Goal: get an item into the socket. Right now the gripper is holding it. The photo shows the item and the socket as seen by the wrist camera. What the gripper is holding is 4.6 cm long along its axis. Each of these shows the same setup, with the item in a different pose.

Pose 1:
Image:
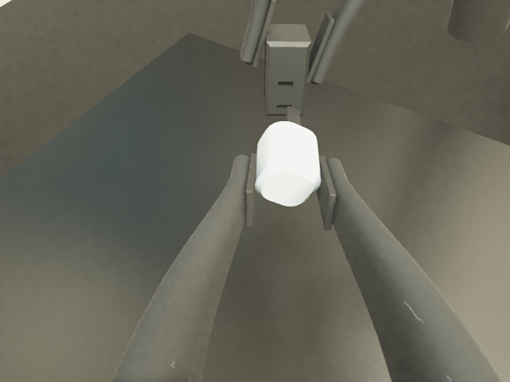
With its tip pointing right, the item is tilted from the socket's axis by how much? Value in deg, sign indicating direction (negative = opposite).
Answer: 3.7
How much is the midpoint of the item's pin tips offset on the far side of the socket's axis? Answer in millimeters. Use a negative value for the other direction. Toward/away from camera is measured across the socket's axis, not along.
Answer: 3
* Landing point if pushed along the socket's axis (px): (284, 101)

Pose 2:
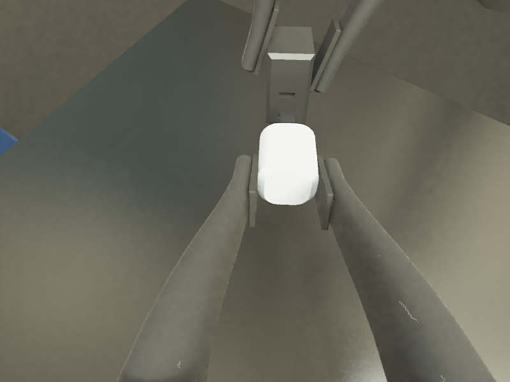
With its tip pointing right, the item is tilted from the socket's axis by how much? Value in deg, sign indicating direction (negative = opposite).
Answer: 0.0
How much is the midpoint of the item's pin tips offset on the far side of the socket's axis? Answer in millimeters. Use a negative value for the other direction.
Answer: 0
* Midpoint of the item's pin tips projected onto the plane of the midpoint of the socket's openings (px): (286, 106)

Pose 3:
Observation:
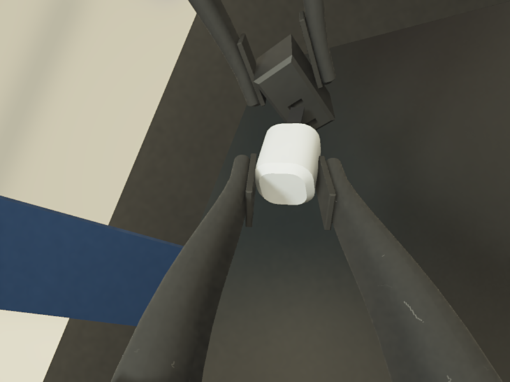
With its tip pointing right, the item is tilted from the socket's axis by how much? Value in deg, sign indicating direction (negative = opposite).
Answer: 10.3
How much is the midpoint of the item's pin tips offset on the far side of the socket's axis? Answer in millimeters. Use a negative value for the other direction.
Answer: 1
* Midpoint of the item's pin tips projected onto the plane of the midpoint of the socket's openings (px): (299, 116)

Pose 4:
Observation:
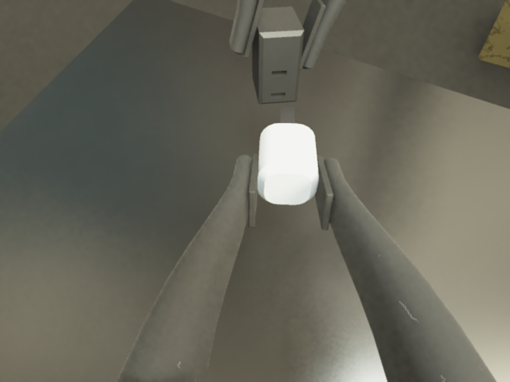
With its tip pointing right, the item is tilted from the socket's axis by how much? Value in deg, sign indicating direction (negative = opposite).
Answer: 9.7
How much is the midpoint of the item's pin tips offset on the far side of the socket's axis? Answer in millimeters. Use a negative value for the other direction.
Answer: 4
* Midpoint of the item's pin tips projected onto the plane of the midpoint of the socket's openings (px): (278, 92)

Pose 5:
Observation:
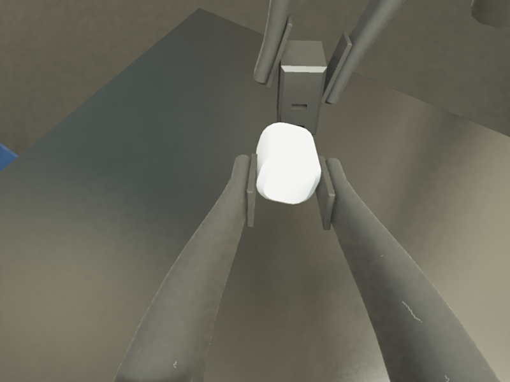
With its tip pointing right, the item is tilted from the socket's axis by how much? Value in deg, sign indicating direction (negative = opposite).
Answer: -3.1
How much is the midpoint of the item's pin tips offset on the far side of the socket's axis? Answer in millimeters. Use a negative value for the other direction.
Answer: -1
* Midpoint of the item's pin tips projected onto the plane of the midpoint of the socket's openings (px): (281, 117)

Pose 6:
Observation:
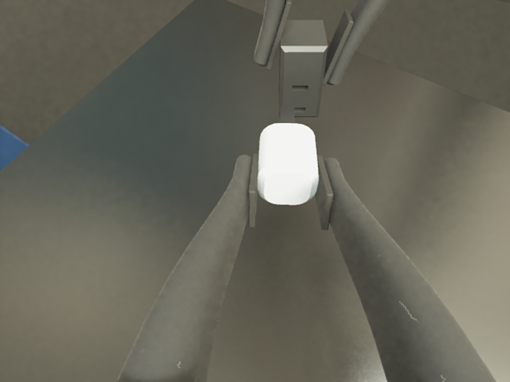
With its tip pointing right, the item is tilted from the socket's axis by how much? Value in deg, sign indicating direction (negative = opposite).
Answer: 0.0
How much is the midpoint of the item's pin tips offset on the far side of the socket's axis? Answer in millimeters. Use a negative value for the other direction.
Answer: 1
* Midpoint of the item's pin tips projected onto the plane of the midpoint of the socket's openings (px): (286, 102)

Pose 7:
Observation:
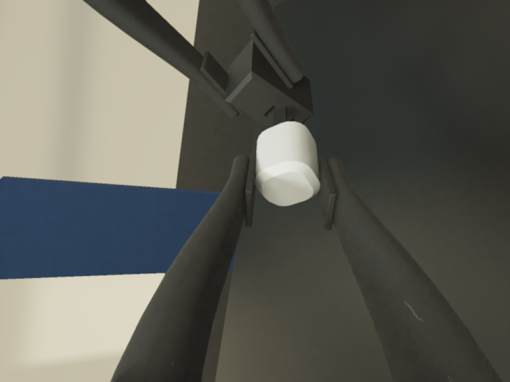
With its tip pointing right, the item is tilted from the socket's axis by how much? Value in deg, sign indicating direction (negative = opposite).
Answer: 0.9
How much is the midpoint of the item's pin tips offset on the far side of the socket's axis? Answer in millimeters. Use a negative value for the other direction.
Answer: -3
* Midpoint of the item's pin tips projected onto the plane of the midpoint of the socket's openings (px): (286, 113)

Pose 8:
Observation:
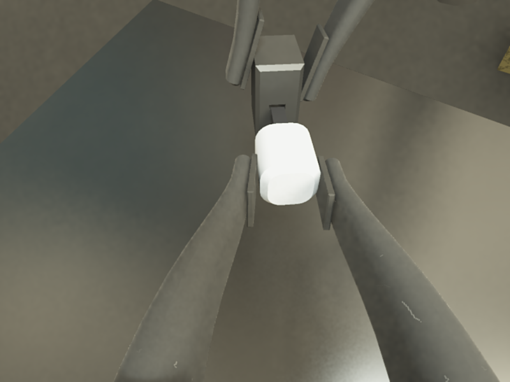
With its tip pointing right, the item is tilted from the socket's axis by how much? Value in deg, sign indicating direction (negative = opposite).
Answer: -0.1
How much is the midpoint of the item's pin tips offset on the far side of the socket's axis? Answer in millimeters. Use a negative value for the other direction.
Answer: 0
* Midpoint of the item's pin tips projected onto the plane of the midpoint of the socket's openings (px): (276, 118)
